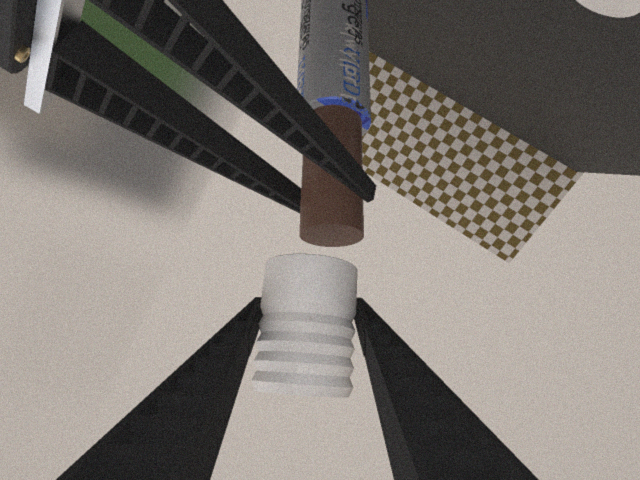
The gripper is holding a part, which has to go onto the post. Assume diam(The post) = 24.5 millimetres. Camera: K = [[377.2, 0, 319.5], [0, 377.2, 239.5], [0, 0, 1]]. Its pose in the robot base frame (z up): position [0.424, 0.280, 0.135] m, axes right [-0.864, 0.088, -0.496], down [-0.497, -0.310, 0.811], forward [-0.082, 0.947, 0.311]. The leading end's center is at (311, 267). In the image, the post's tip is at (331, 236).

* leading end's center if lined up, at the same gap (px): (331, 268)
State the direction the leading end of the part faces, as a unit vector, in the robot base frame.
[0.38, 0.62, -0.69]
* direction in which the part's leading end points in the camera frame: [0.07, -0.94, 0.34]
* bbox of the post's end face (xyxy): [299, 224, 363, 247]
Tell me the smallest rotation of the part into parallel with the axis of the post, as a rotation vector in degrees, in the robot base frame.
[1, -2, -2]
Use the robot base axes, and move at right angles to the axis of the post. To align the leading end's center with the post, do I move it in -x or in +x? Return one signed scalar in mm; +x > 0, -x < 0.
-6
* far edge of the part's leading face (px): (312, 279)
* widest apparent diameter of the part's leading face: 91 px
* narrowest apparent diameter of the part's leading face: 25 px
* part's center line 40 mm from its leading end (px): (302, 384)
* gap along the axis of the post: 12 mm
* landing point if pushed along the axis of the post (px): (312, 236)
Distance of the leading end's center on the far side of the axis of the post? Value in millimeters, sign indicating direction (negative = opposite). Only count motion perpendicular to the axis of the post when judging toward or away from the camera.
0
